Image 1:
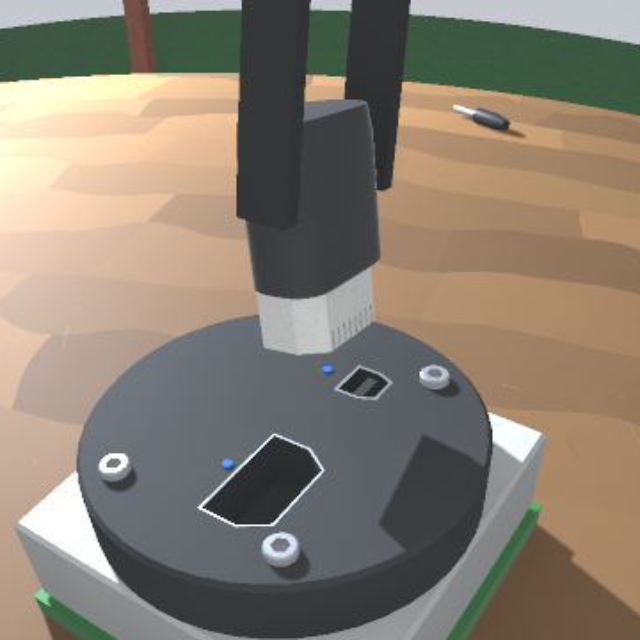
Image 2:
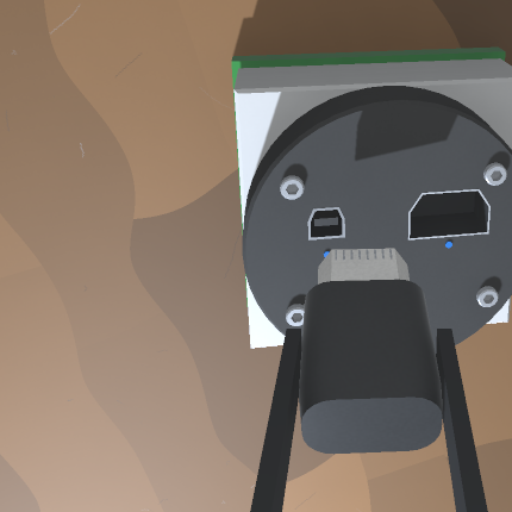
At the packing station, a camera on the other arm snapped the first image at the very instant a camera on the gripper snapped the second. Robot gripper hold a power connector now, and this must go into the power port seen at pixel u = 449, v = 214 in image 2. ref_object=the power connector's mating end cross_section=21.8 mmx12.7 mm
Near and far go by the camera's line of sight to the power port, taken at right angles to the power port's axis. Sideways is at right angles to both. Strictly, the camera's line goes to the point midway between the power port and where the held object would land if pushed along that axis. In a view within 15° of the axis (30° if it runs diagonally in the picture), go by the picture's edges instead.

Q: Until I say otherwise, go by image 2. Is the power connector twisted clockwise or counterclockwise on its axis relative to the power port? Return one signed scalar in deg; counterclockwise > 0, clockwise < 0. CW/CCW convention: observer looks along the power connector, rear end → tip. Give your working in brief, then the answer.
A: Across its tip, its midline runs from (318, 270) to (406, 267)
Matched to the power port, that would run from (318, 270) to (406, 267)
So it's rolled about 0°
=> 0
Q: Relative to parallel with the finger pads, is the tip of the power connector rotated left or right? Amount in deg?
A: left, 3 deg
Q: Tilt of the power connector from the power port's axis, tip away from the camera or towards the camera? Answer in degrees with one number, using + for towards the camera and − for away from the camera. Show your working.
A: Tip at (362, 269)
30 mm back along its center line: (368, 370)
If it were straight, that would be at (384, 353)
The difference has a component of 11.1 px away from the camera
At about 4.07 px/mm, that's 11.1 / 4.07 = 2.7 mm
Its rear end leans asin(2.7 / 30) = 5° that way, so its tip points towards the camera
=> +5
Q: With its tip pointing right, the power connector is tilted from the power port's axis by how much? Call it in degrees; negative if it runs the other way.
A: +8
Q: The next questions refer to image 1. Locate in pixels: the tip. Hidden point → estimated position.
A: (325, 331)
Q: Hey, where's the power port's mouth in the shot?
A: (267, 482)
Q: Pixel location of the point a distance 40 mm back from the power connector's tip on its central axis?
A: (305, 123)
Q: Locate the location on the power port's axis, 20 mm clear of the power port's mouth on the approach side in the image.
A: (258, 395)
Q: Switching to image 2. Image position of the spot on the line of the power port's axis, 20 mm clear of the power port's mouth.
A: (472, 253)
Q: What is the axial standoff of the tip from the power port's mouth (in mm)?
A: 15.9 mm
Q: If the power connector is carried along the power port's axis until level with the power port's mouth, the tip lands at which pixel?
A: (354, 235)
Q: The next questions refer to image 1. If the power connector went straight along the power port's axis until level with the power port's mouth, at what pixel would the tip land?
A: (327, 396)
